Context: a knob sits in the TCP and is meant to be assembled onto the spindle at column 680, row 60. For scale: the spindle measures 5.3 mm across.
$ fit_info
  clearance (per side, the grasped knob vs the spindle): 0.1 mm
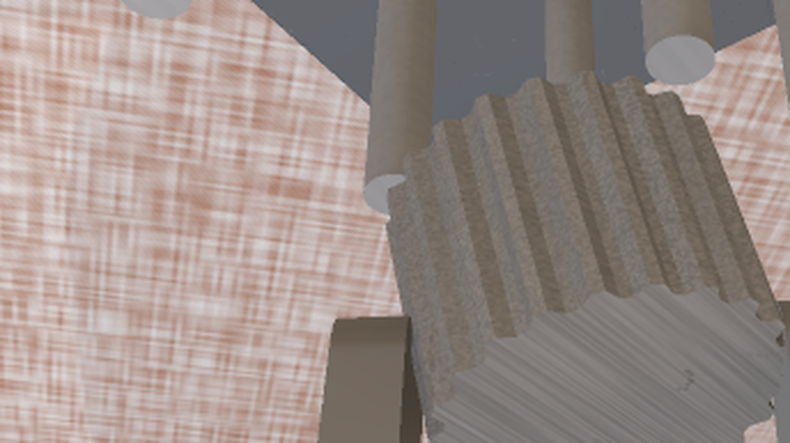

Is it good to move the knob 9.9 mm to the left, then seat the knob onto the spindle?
Not yet. That move goes the wrong way. Tilt the knob's tail end 12° to the left, pivoting on its leading end. Shift the knob 9.9 mm to the right. Then slide it straight on.
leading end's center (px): [553, 196]
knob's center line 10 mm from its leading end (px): [585, 304]
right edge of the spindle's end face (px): [715, 58]
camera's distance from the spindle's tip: 12.2 cm
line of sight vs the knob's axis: 49°
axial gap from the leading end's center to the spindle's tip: 12.8 mm
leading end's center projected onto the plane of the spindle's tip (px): [551, 68]
